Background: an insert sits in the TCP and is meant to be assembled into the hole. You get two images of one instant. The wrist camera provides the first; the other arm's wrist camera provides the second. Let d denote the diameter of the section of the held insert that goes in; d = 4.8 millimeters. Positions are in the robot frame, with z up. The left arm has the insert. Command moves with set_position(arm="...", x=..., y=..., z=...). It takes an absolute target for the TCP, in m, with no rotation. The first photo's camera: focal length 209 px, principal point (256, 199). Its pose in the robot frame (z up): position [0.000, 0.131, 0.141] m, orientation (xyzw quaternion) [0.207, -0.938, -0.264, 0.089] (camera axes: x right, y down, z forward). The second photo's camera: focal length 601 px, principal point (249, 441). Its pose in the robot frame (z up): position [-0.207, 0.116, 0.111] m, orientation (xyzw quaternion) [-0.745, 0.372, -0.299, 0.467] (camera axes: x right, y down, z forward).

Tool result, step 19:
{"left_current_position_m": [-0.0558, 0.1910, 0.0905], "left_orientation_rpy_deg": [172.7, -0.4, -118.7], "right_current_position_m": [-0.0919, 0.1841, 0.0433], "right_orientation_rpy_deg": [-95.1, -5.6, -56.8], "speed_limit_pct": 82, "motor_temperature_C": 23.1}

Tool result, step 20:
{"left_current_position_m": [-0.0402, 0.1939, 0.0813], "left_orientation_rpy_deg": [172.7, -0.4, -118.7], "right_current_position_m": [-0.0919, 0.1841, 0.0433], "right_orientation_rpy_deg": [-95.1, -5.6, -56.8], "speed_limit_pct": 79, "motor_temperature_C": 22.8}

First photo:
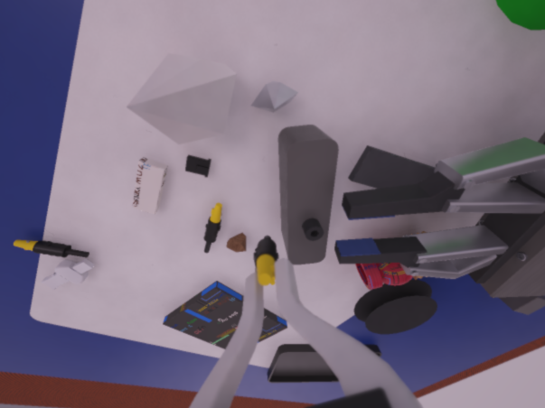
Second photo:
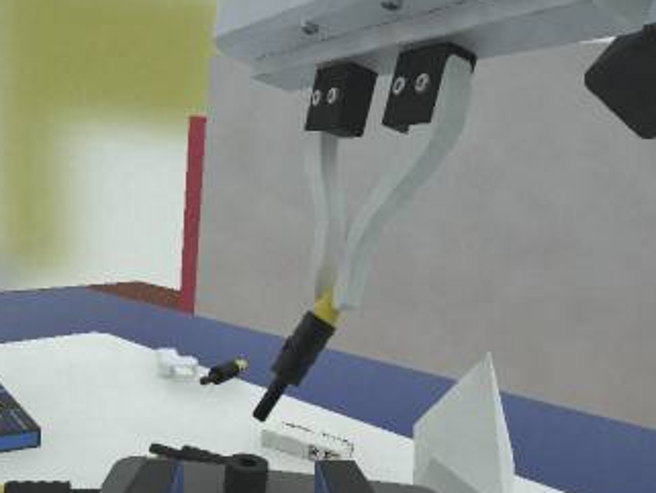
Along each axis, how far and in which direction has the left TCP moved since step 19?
[0.0156, 0.0029, -0.0092]

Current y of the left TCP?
0.1939 m

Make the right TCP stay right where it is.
set_position(arm="right", x=-0.0919, y=0.1841, z=0.0433)

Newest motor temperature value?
22.8 C
